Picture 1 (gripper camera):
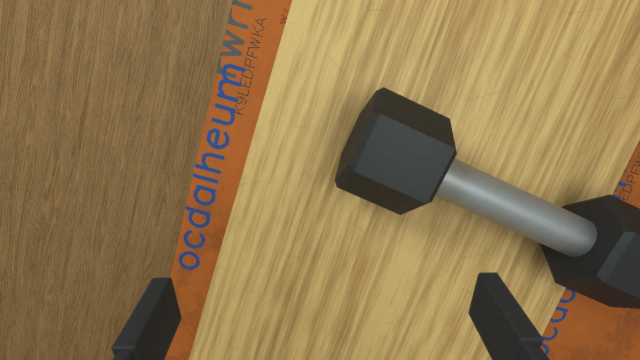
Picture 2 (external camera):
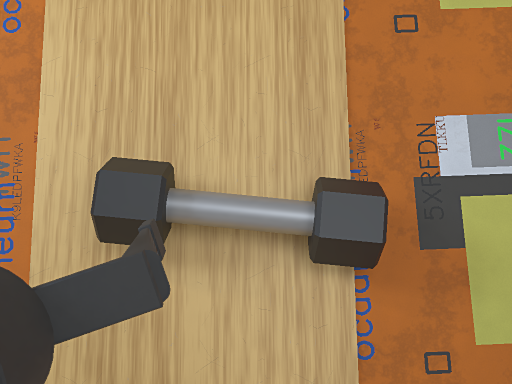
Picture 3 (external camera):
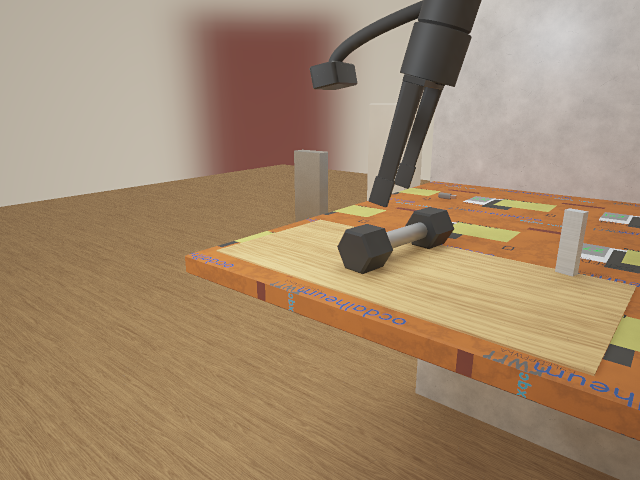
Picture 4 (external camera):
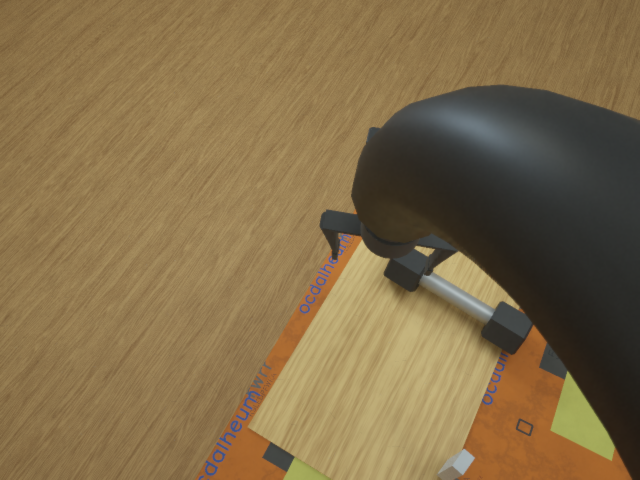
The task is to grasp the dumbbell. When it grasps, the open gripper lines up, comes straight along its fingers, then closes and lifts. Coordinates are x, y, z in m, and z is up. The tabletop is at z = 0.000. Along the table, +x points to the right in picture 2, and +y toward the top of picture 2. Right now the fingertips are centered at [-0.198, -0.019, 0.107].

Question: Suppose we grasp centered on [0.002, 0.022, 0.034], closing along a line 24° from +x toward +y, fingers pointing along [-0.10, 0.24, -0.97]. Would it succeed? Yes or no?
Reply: No
